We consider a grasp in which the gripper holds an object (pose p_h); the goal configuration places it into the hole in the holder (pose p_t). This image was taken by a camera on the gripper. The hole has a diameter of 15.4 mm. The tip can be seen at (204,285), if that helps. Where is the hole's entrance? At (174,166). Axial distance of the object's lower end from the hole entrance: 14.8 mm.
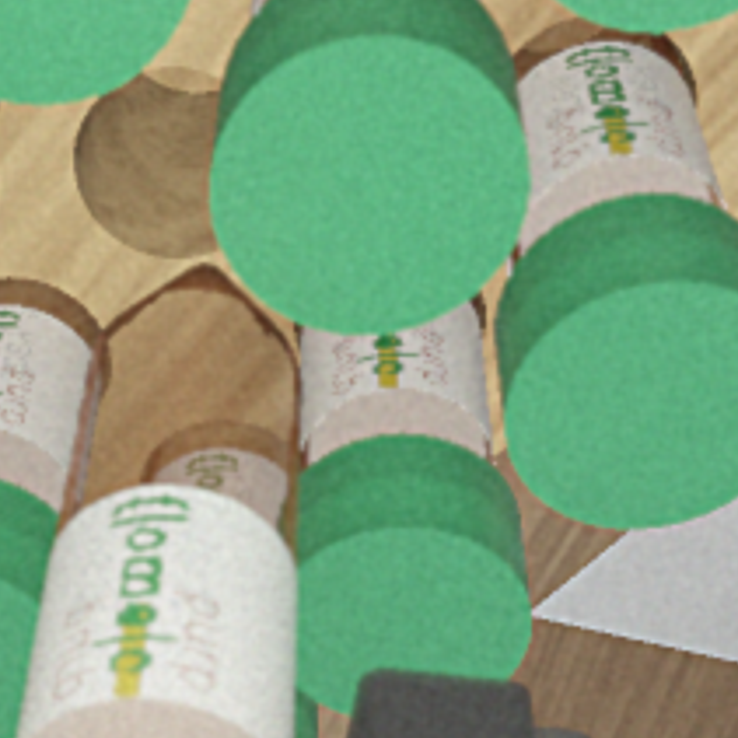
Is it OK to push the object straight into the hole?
Not yet. Move the object 3.3 mm to the left and 1.0 mm toward the viewer. Then guide it straight in.
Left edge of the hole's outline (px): (73,153)
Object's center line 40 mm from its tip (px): (163,671)
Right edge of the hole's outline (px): (274,180)
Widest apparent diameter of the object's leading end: 50 px
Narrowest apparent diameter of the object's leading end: 45 px
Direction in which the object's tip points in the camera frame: [0.07, -0.72, 0.69]
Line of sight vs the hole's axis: 27°
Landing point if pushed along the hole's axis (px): (215,184)
